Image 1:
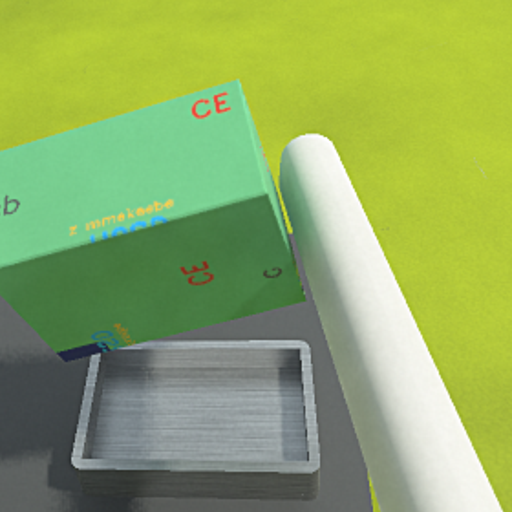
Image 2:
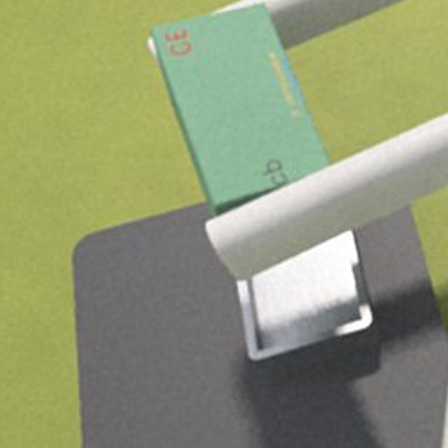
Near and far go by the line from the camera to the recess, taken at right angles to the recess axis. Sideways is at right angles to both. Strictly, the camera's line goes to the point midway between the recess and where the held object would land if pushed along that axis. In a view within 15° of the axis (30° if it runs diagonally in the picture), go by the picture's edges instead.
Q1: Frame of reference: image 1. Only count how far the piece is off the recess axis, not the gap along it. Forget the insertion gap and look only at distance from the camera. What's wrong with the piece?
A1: Too close to the camera.
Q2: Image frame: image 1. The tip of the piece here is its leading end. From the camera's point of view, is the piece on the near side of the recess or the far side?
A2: The near side.
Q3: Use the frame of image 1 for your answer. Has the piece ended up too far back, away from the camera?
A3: No
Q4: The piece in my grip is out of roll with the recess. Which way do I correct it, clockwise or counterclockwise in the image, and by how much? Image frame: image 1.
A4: Clockwise, by 8°.
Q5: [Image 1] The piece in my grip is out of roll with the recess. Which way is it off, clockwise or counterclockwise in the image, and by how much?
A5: Counterclockwise, by 8°.
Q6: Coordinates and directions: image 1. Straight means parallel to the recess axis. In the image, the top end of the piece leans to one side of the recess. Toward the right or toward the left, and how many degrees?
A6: Toward the left, 13°
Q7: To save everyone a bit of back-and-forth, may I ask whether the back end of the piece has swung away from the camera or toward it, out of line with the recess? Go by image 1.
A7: Toward
